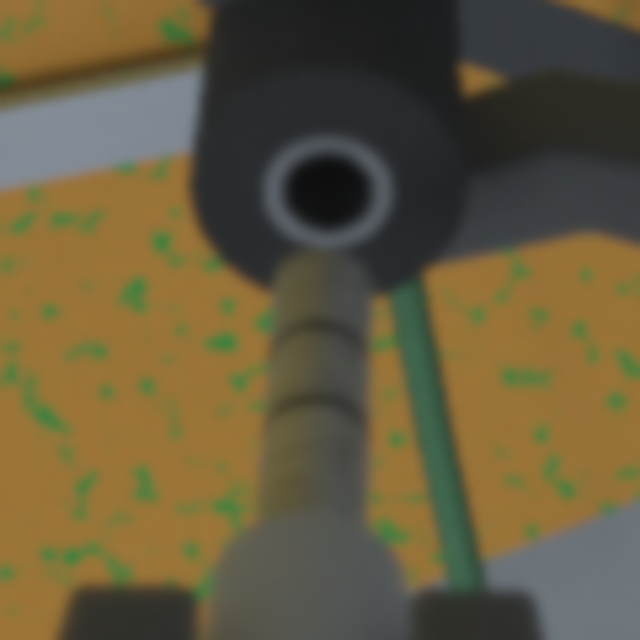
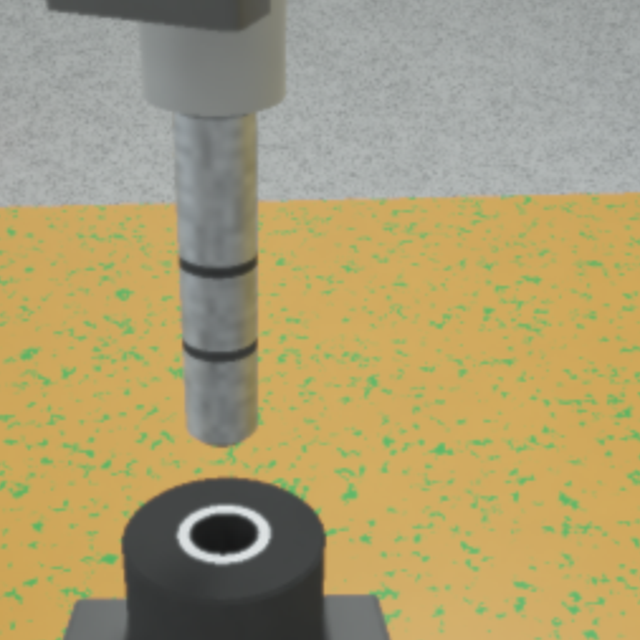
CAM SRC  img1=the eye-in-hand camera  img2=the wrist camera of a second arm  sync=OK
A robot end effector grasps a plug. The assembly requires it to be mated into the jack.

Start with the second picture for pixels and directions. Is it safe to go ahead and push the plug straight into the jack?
Yes. It's lined up and straight, so push it straight in.
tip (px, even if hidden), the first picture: (323, 282)
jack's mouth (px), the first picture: (328, 192)
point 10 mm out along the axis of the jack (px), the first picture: (324, 272)
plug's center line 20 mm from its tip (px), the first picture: (314, 474)
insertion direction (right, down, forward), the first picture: [-0.03, -0.54, 0.84]
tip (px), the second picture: (222, 433)
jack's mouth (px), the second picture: (224, 533)
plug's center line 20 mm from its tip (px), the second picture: (217, 220)
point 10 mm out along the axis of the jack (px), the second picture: (222, 445)
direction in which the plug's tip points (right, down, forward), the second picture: [-0.03, 0.83, 0.56]
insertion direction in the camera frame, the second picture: [-0.03, 0.83, 0.56]
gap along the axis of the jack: 11.2 mm
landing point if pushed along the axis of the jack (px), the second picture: (224, 533)
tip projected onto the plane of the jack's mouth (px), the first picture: (327, 192)
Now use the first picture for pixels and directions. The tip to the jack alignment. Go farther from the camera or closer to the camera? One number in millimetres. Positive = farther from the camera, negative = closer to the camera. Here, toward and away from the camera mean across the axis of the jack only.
0.0
